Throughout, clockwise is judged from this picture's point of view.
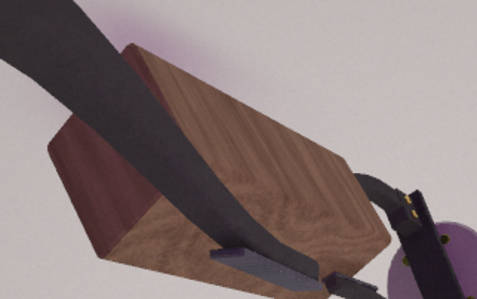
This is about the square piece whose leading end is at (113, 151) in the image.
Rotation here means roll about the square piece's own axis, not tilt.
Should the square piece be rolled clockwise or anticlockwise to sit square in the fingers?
clockwise

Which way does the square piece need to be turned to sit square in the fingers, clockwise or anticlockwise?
clockwise
